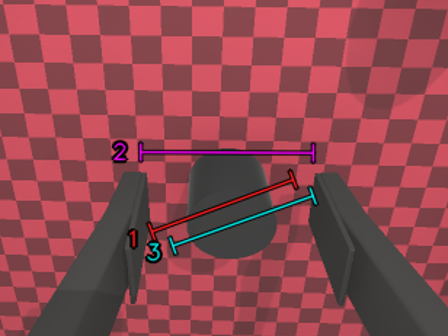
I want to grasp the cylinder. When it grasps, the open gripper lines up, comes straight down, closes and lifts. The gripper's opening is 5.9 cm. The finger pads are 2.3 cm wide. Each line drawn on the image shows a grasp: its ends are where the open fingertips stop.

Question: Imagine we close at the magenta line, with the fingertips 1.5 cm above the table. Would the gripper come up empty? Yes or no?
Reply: Yes
